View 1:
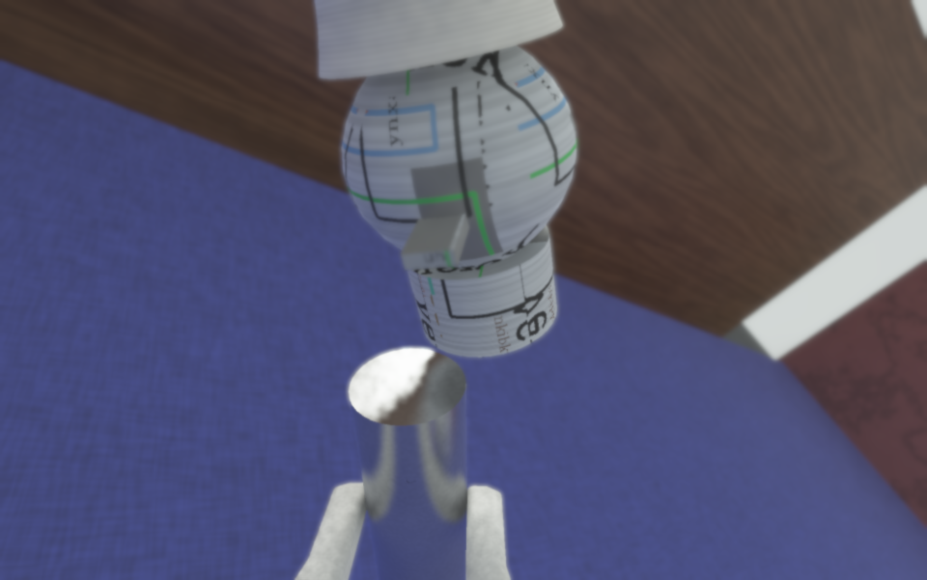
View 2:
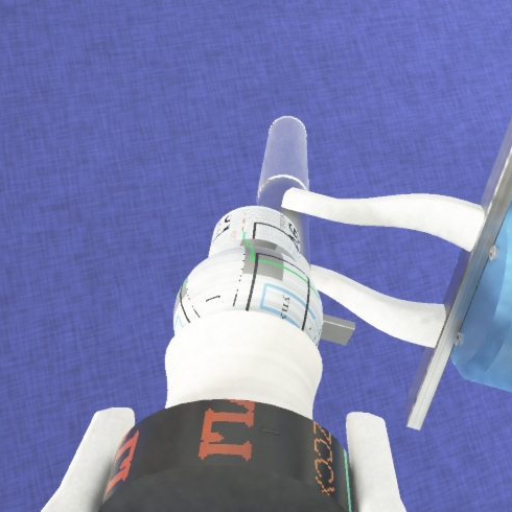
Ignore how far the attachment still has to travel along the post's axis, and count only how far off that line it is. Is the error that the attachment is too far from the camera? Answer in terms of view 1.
Yes
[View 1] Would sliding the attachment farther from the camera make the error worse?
Yes
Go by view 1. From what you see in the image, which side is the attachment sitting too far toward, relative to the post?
The right
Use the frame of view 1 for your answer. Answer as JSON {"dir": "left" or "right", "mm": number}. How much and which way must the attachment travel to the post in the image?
{"dir": "left", "mm": 14.8}
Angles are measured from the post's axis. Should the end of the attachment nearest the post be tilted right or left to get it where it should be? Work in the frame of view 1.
left
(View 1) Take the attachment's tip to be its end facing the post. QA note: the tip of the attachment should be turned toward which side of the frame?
Left
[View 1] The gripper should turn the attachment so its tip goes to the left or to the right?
So the tip goes to the left.
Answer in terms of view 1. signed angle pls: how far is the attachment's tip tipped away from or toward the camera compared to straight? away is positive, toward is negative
+2°
